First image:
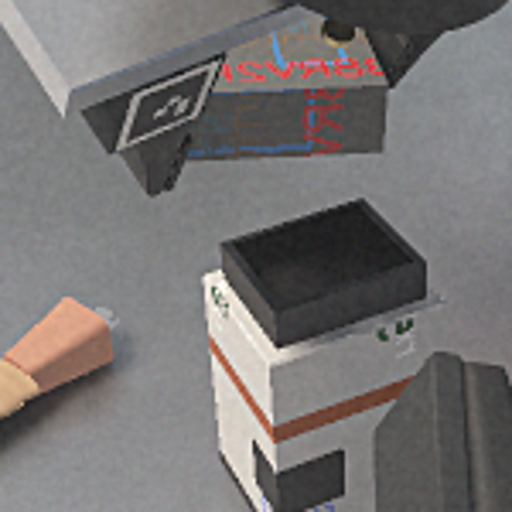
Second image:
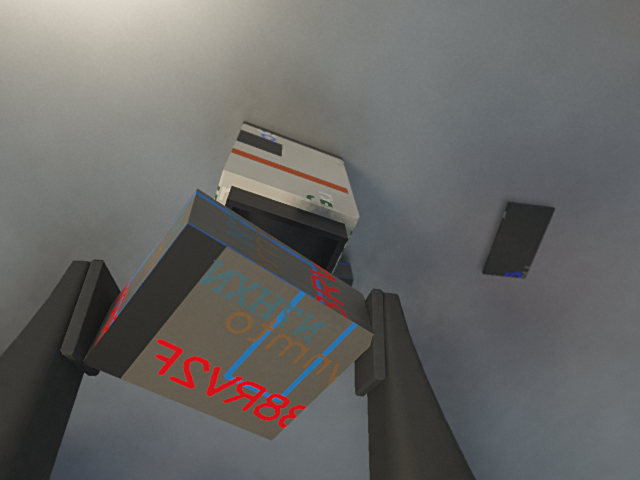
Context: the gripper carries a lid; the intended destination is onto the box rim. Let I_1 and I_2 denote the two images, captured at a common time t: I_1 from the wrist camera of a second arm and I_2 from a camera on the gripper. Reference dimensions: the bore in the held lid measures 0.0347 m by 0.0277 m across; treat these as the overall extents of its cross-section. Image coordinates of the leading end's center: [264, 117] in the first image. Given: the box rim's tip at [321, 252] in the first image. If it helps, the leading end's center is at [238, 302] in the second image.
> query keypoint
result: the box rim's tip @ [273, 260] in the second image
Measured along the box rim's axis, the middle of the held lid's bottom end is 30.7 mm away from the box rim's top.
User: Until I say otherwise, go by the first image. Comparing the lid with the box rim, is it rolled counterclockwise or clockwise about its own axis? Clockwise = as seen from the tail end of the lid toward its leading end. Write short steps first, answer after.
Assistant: Across its leading end, its midline runs from [161, 122] to [366, 112]
Matched to the box rim, that would run from [168, 137] to [355, 98]
So it's rolled about 18° clockwise
=> clockwise
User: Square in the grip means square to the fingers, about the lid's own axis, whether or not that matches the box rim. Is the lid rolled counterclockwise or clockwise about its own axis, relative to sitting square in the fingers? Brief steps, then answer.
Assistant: Across its leading end, its midline runs from [161, 122] to [366, 112]
Square in the fingers, that would run from [179, 146] to [343, 90]
So it's rolled about 31° clockwise
=> clockwise
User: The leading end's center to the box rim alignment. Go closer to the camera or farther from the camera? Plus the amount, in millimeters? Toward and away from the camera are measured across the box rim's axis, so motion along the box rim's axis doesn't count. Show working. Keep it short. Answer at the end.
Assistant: The first image: leading end at [264, 117], box rim at [321, 252]
The second image: leading end at [238, 302], box rim at [273, 260]
Let g be the gap along the axis, d the offset away from the first image's camera, and s the offset to the right in the first image
s ≈ -9.8 mm
In the first image it looks 25.9 mm out along the axis: 0.8 g + 0.6 d + 0.01 s = 25.9
In the second image it looks 8.9 mm out along the axis: 0.51 g - 0.66 d + 0.54 s = 8.9
Solving: g = 30.8 mm, d = 2.3 mm
=> closer, 2.3 mm
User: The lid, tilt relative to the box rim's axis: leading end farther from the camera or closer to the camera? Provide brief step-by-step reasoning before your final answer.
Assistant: Leading end at [264, 117]
10 mm back along its center line: [265, 69]
If it were straight, that would be at [261, 70]
The difference has a component of 1.4 px farther from the camera
At about 2.58 px/mm, that's 1.4 / 2.58 = 0.5 mm
Its tail end leans asin(0.5 / 10) = 3° that way, so its leading end points closer to the camera
=> closer
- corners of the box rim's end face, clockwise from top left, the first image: [220, 242], [362, 197], [426, 262], [274, 314]
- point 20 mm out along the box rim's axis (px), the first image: [318, 168]
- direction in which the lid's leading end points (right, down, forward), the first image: [0.00, 0.85, 0.52]
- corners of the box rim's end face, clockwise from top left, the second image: [226, 198], [348, 238], [312, 313], [200, 280]
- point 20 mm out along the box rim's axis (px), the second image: [269, 304]
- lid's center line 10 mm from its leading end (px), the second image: [237, 335]
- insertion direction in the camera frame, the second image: [-0.05, -0.47, 0.88]
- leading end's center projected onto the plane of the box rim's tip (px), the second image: [251, 232]
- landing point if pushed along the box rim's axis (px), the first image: [272, 248]
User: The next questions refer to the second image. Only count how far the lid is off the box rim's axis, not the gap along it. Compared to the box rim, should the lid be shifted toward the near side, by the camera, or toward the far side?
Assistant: Toward the far side, 7.6 mm.
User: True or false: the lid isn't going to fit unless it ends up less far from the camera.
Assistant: False
